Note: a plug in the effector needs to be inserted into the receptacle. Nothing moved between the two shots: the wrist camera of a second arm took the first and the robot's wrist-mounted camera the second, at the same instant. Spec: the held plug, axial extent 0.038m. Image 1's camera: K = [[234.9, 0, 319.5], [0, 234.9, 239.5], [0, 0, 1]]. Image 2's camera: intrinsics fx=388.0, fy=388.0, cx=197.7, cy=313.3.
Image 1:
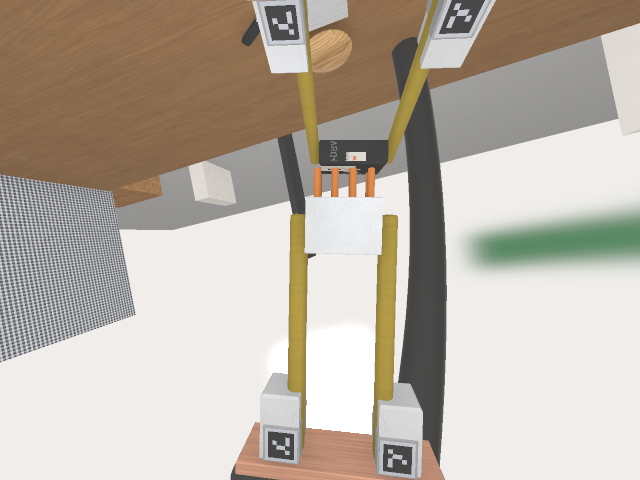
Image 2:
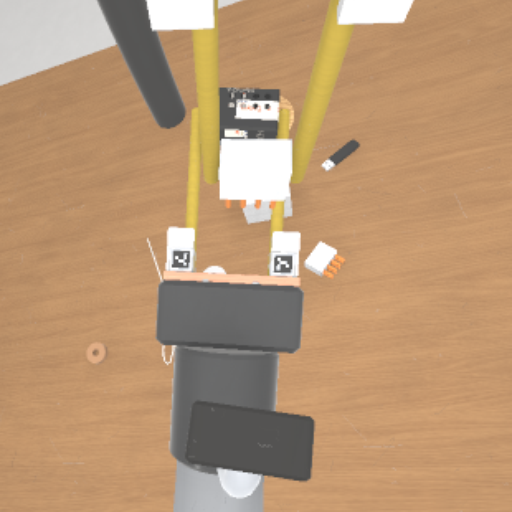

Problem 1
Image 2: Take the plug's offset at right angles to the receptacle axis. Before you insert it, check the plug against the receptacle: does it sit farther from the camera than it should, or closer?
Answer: Closer
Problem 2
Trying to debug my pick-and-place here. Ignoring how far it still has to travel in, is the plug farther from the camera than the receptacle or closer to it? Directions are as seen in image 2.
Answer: Closer
